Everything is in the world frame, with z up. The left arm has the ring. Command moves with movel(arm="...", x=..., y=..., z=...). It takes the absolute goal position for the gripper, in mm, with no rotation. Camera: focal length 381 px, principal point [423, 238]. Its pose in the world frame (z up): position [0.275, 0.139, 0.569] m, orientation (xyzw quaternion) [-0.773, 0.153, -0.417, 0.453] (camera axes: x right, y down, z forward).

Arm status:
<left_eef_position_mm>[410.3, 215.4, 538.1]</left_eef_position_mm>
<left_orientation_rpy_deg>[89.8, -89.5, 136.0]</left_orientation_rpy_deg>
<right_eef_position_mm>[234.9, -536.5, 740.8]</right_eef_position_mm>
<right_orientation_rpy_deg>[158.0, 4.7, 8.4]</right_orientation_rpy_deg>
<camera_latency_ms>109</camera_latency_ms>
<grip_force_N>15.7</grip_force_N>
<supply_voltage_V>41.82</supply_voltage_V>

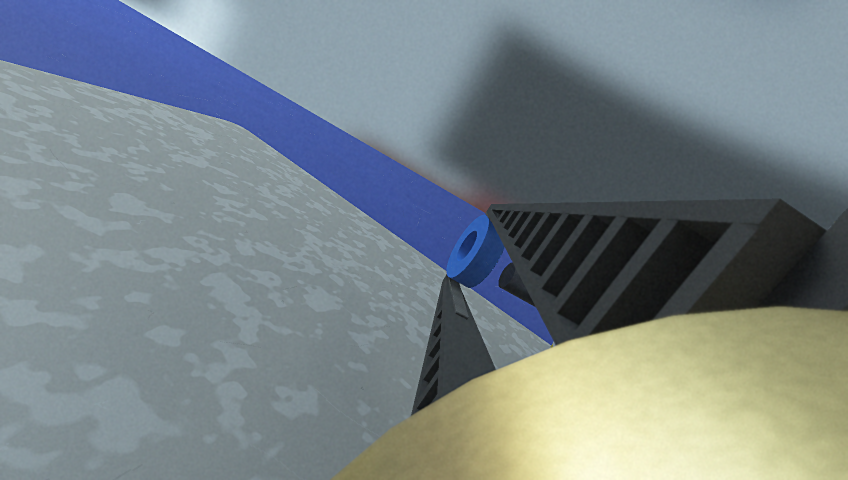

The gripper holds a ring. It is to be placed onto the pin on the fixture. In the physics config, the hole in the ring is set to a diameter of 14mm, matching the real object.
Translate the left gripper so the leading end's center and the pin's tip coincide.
movel(arm="left", x=416.7, y=205.8, z=536.5)
